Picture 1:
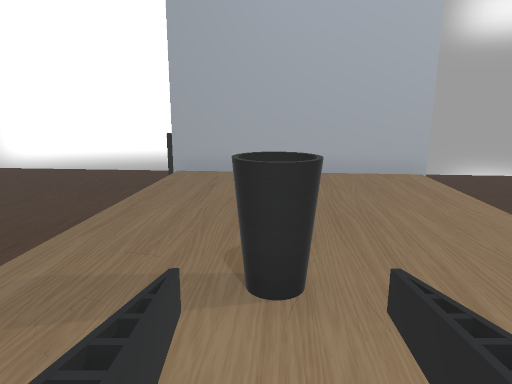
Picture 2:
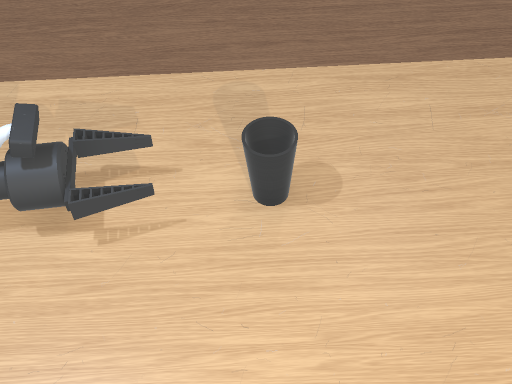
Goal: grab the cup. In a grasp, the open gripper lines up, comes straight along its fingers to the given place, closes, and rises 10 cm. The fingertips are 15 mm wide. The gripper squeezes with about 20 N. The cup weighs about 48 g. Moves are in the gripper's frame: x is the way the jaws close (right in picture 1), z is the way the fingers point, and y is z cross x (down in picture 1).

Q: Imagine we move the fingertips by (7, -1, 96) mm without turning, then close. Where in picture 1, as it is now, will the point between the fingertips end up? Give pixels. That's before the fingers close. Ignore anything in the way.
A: (283, 208)

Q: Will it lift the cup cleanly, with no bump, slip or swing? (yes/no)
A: no
